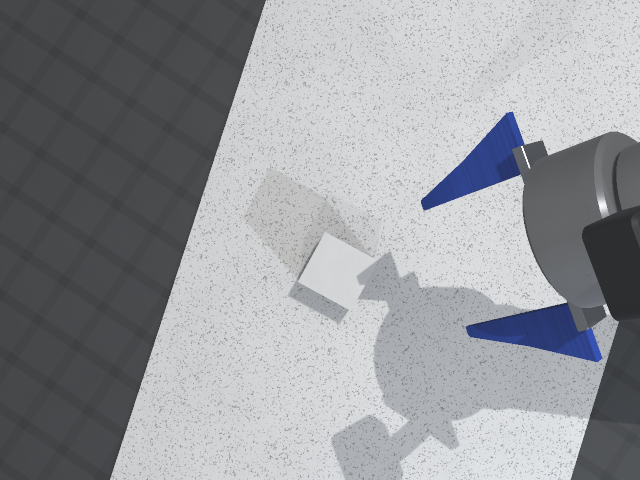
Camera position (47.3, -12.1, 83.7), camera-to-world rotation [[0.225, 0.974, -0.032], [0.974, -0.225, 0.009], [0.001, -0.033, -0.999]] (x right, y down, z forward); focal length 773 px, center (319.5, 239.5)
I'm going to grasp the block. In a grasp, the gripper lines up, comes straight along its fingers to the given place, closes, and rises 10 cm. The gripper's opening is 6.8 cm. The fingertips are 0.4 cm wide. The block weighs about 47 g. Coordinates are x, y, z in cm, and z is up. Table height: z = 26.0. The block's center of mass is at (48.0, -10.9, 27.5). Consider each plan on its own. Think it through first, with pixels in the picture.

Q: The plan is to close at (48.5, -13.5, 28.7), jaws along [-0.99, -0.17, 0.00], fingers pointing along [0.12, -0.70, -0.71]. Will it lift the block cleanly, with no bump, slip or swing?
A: Open fingertips: (285, 241) and (322, 329)
Their height above the table: 2.7 cm
Way in: clear.
The fingers overlap it by 0.7 cm from their tips.
They meet a corner or a slope.
That's too steep for friction to hold.
Answer: No.

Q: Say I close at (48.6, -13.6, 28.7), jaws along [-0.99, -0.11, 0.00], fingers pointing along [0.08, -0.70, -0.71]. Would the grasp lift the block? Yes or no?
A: Open fingertips: (287, 242) and (319, 332)
Their height above the table: 2.7 cm
Way in: clear.
The fingers overlap it by 0.7 cm from their tips.
They meet a corner or a slope.
That's too steep for friction to hold.
Answer: No

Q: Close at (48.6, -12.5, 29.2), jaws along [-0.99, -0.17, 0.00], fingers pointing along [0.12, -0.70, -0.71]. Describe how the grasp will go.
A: Open fingertips: (298, 240) and (336, 329)
Their height above the table: 3.2 cm
Way in: clear.
Between the pads: nothing. They close 0.1 cm short of it.
Answer: The fingers miss it, and close on air.

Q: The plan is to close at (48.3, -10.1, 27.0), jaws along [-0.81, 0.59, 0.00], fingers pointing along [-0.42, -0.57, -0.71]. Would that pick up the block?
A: Open fingertips: (330, 314) and (366, 229)
Their height above the table: 1.0 cm
Way in: clear.
The fingers overlap it by 2.4 cm from their tips.
Width at the pads: 4.0 cm
Once gripped, the pads press on it head-on.
Weight: about 47 g
Center of mass: (337, 271)
The pads can hold that.
Answer: Yes

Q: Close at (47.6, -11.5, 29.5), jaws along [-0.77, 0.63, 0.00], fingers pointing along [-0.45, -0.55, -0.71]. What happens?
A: Open fingertips: (306, 310) and (349, 223)
Their height above the table: 3.5 cm
Way in: clear.
Between the pads: nothing. They close 0.4 cm to the side of it.
Answer: The fingers miss it, and close on air.

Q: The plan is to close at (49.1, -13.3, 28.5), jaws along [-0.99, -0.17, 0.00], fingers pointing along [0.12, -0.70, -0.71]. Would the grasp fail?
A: Open fingertips: (289, 250) and (326, 338)
Their height above the table: 2.5 cm
Way in: clear.
The fingers overlap it by 1.0 cm from their tips.
They meet a corner or a slope.
That's too steep for friction to hold.
Answer: Yes
